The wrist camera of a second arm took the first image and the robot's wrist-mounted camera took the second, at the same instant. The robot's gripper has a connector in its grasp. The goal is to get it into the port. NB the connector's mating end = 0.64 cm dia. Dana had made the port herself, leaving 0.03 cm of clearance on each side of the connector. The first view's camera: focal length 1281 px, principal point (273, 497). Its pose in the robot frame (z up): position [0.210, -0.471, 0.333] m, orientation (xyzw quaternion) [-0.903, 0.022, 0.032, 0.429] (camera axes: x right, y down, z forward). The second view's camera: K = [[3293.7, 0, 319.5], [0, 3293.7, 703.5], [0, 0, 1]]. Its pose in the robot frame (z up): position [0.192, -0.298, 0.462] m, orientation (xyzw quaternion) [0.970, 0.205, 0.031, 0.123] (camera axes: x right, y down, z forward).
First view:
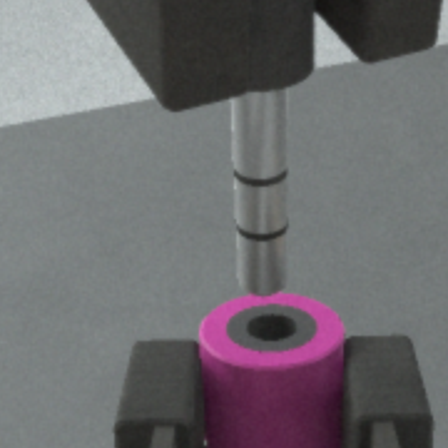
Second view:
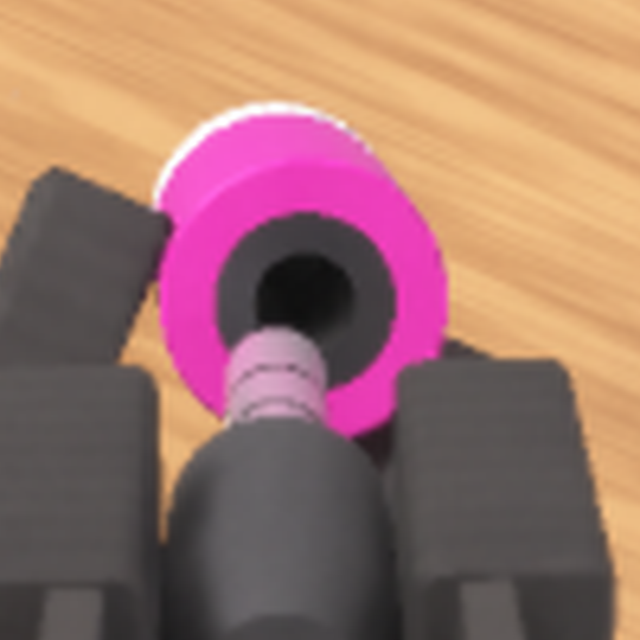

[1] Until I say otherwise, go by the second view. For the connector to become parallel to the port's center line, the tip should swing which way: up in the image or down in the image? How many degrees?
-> 6° down
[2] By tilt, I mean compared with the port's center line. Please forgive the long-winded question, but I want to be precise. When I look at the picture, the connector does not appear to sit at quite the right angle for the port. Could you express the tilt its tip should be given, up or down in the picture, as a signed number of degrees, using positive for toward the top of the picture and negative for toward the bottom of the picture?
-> -6°
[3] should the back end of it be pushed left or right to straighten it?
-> right
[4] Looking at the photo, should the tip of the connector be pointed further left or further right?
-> It should be pointed further left.
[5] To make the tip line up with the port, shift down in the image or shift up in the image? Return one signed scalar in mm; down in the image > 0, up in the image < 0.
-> -3.1
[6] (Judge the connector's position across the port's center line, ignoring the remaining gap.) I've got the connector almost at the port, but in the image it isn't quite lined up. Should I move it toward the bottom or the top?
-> top
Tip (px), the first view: (263, 286)
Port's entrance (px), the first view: (271, 327)
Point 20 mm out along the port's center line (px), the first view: (268, 188)
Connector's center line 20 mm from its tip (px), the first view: (260, 145)
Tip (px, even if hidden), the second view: (276, 372)
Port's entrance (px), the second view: (305, 303)
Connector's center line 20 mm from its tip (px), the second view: (278, 467)
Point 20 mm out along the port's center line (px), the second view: (325, 353)
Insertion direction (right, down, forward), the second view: [-0.07, -0.27, 0.96]
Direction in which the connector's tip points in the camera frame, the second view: [-0.02, -0.37, 0.93]
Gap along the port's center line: 8.4 mm
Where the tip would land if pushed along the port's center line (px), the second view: (269, 350)
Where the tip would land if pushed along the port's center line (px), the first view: (265, 343)
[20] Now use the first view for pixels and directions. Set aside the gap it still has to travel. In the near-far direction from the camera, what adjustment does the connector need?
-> Move it farther from the camera.
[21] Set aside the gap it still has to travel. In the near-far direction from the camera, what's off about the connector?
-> It's too near the camera.
